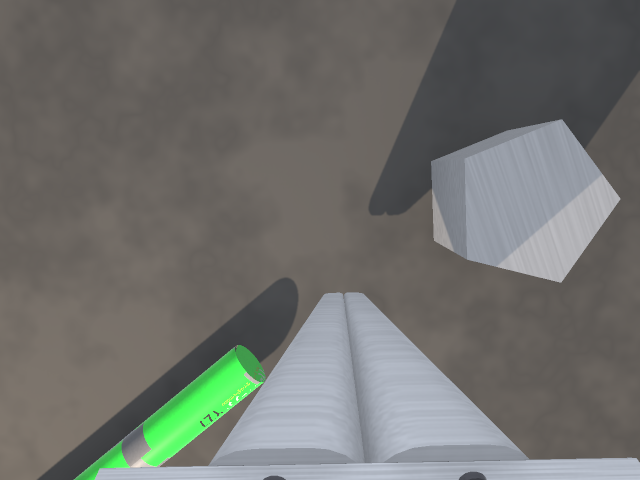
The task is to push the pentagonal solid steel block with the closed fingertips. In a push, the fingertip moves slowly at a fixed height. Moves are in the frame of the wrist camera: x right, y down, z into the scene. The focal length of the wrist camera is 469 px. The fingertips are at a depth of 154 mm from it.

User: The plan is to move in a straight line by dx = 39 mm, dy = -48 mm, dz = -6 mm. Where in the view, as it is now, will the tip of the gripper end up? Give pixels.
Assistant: [469, 148]

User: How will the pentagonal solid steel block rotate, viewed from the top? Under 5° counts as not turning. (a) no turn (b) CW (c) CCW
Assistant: b

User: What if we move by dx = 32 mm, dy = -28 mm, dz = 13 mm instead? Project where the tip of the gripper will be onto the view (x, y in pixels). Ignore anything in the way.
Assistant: [432, 215]

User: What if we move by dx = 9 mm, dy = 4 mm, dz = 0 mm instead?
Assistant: [371, 310]
